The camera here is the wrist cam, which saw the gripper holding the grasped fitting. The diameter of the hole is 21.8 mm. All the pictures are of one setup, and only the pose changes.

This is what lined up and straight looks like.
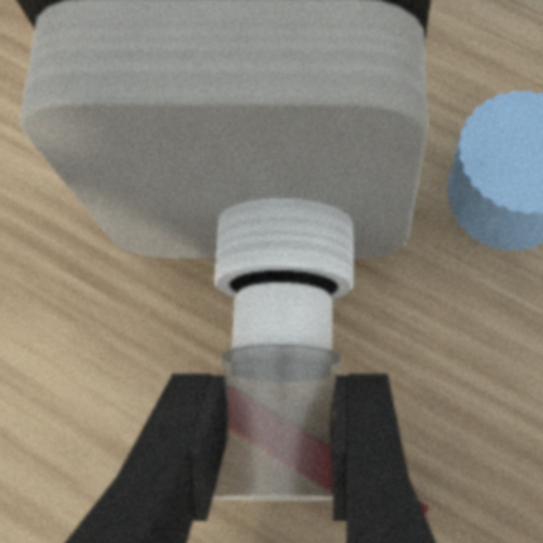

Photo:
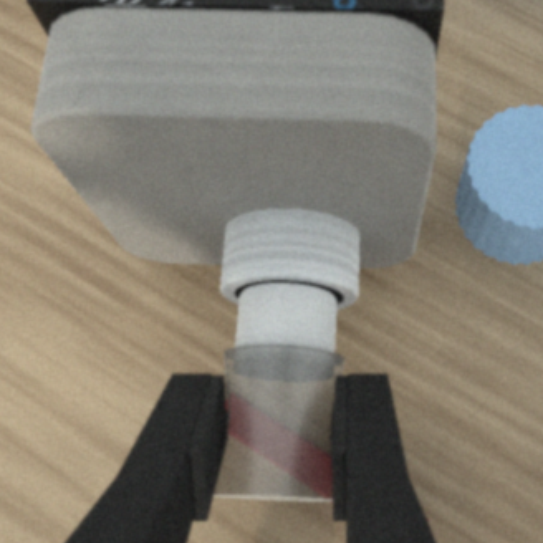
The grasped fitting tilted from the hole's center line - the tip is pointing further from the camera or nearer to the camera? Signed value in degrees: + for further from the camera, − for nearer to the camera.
0
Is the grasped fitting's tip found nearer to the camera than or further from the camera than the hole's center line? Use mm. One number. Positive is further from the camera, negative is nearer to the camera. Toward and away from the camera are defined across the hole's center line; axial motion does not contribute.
-1.3
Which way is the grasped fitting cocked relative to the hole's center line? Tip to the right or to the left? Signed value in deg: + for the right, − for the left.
1
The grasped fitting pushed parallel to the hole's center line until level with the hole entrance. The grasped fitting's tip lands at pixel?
(288, 294)
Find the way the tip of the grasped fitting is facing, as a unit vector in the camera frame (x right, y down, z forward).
[0.04, -0.93, 0.36]
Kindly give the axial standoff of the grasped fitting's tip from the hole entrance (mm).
0.4 mm

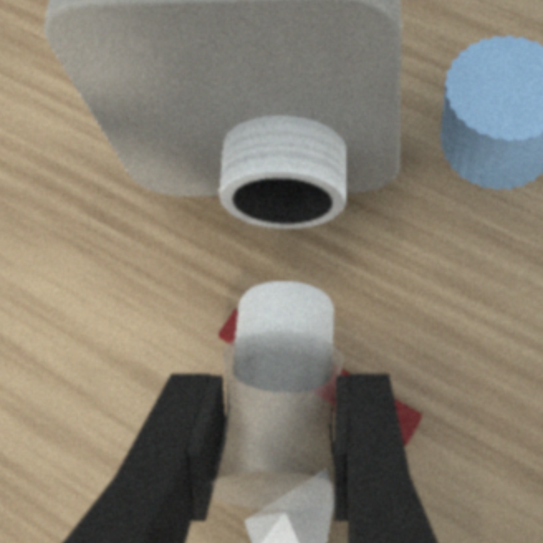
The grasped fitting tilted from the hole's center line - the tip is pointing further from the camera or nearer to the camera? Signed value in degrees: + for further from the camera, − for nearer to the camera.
9
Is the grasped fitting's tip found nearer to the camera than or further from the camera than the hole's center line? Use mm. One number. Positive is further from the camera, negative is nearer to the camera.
-0.7
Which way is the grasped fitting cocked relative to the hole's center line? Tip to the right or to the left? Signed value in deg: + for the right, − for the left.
1
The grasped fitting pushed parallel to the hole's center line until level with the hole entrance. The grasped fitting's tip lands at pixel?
(291, 201)
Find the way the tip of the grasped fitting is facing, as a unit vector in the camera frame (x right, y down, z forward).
[0.01, -0.82, 0.57]
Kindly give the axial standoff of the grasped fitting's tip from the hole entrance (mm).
23.6 mm

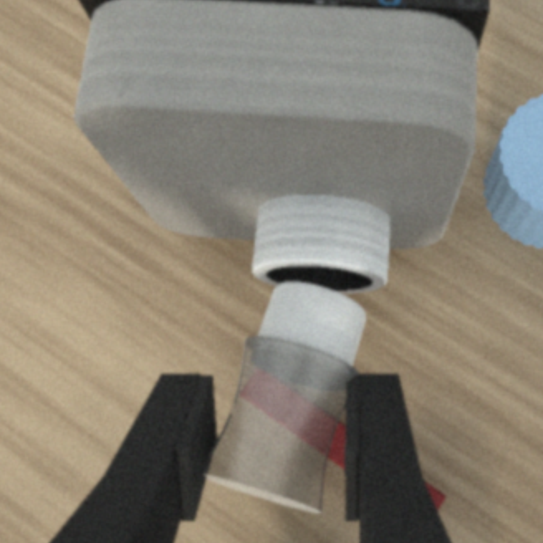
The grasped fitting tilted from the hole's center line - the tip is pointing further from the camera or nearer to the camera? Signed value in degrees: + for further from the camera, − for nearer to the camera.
6
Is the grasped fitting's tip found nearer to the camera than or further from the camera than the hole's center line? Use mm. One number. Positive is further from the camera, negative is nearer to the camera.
-2.0
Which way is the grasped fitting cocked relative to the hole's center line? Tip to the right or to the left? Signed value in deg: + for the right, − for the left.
13
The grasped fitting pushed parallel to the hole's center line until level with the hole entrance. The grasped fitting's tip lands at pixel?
(322, 277)
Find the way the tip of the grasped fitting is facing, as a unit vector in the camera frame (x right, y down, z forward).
[0.28, -0.88, 0.39]
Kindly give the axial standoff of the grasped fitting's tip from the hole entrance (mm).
5.0 mm

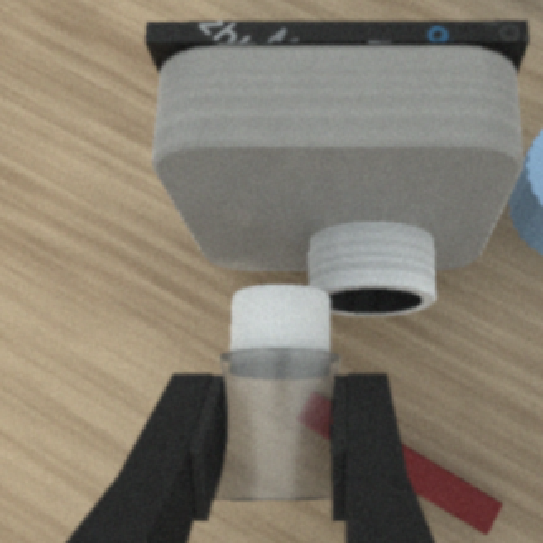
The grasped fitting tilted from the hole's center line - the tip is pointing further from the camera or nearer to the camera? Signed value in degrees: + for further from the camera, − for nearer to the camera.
-2
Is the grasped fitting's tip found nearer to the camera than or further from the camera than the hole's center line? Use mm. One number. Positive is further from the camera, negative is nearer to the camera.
-13.8
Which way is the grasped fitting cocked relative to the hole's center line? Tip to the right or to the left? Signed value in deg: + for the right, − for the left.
0
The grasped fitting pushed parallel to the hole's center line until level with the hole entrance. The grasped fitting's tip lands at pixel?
(282, 283)
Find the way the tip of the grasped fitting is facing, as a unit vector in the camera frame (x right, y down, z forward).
[-0.01, -0.95, 0.31]
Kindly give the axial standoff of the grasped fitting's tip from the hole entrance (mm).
2.5 mm

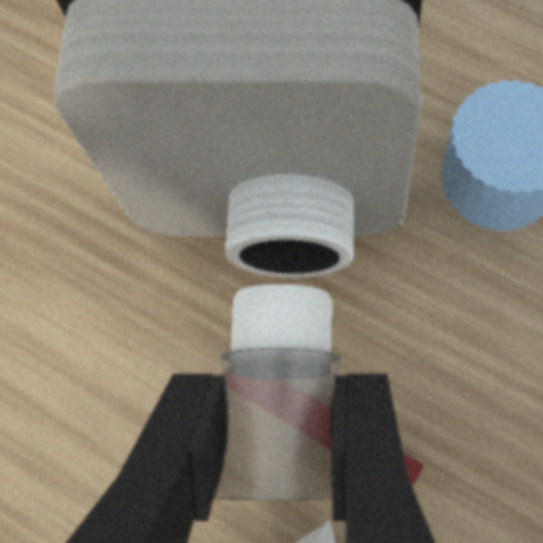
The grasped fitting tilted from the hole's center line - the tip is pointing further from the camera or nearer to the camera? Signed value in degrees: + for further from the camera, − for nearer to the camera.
-4
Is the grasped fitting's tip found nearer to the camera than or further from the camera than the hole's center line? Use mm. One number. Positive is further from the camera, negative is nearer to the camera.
-11.2
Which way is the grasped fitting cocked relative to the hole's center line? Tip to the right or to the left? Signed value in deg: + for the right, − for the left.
-1
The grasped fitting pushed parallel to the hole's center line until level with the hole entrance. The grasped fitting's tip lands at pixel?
(284, 238)
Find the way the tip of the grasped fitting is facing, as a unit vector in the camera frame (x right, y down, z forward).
[0.00, -0.95, 0.31]
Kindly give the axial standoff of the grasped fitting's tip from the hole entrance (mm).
12.0 mm

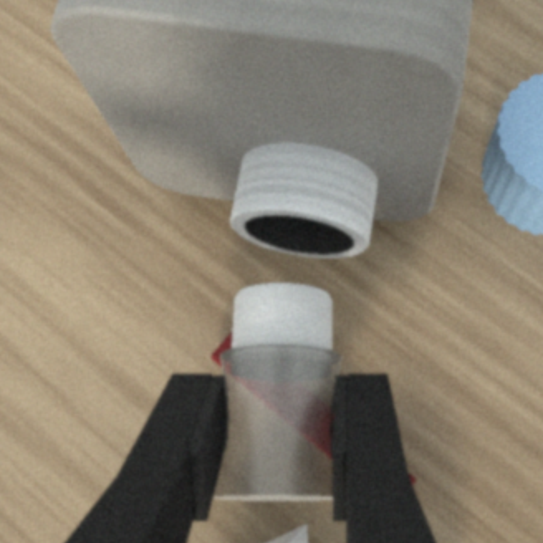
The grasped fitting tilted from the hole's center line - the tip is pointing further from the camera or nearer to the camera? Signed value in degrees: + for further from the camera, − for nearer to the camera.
2
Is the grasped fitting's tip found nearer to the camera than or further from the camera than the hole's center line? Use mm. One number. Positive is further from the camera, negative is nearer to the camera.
6.2
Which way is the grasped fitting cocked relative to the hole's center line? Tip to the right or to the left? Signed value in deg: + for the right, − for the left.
-8
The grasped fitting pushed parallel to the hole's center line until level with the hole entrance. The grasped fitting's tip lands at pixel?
(293, 244)
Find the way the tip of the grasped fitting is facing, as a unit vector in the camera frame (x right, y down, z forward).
[0.00, -0.93, 0.36]
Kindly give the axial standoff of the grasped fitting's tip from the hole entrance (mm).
10.9 mm

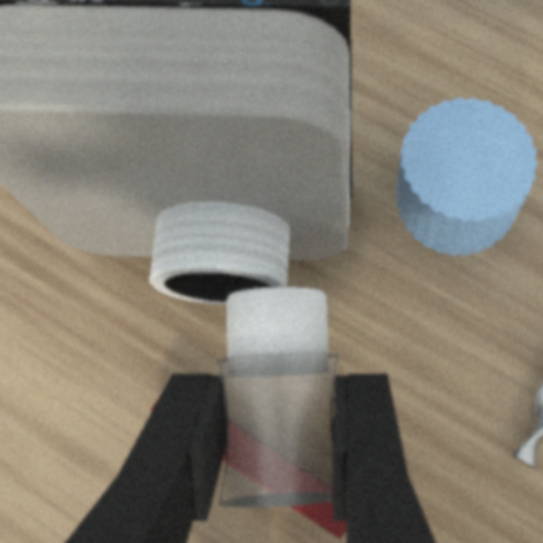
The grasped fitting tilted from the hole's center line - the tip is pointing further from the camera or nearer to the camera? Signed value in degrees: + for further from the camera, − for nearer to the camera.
-7
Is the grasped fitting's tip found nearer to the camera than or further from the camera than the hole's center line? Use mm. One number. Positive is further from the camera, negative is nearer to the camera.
-7.8
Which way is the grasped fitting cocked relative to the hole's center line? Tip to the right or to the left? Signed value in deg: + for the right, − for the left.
-5
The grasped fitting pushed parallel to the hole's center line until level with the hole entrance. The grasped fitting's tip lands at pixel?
(277, 280)
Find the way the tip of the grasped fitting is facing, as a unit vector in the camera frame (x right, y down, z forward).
[-0.05, -0.97, 0.23]
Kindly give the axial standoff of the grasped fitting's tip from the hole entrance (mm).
2.8 mm
